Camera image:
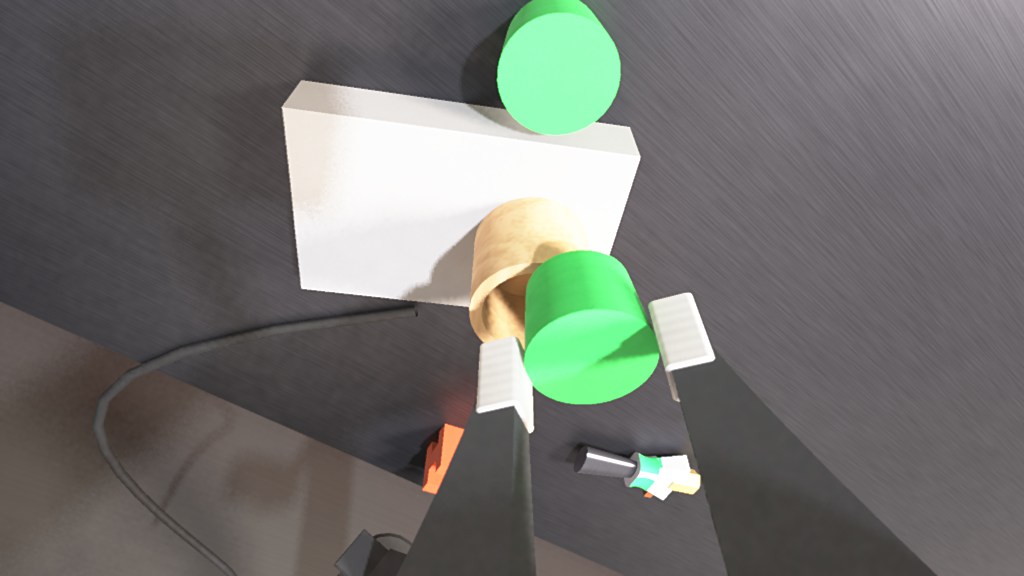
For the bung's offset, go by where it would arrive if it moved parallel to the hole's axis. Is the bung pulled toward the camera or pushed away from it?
pulled
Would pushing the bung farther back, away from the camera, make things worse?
No
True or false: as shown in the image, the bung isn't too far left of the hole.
True
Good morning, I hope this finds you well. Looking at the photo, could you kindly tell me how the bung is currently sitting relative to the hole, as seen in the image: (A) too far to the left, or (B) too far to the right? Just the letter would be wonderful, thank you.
B
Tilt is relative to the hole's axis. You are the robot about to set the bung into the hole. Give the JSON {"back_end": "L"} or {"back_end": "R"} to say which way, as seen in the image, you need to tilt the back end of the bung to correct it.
{"back_end": "L"}
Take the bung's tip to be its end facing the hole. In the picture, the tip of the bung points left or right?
left
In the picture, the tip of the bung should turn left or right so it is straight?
right
